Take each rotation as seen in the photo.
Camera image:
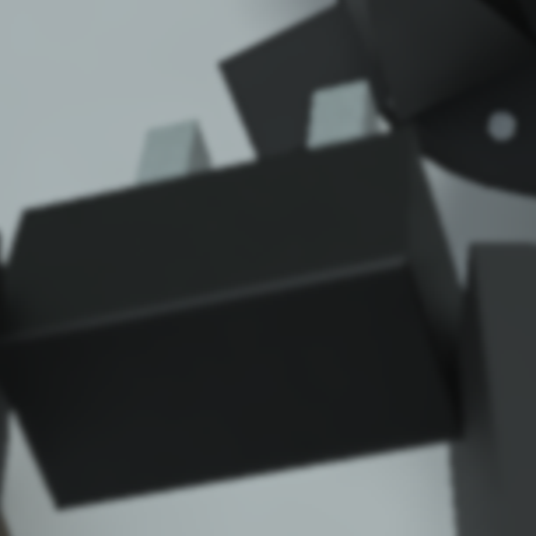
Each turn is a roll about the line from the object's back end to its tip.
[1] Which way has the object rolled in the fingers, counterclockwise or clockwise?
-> Counterclockwise
